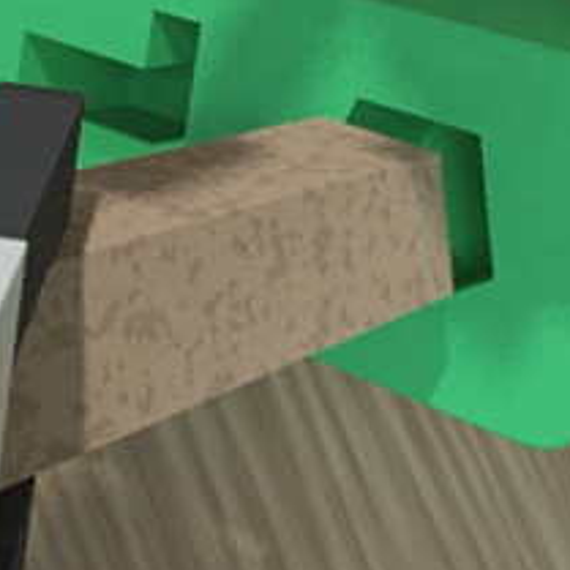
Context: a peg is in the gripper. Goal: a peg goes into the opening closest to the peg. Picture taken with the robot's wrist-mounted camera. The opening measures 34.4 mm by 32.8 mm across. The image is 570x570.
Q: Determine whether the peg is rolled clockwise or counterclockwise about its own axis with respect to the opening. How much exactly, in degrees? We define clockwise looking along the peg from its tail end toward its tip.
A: 0.0 degrees
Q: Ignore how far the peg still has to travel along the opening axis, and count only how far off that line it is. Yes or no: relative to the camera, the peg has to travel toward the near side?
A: No
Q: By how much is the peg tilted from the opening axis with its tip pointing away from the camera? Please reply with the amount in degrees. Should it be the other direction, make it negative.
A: 0.0
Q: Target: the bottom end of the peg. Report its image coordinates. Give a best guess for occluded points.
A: (363, 224)
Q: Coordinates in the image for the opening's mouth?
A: (400, 208)
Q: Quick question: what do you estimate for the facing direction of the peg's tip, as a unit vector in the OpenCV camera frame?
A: [0.57, -0.12, 0.81]
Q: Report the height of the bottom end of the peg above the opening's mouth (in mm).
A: 13
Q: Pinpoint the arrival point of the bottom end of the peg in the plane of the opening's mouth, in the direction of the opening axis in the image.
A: (406, 210)
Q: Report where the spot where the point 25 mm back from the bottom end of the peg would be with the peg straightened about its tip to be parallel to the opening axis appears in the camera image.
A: (265, 256)
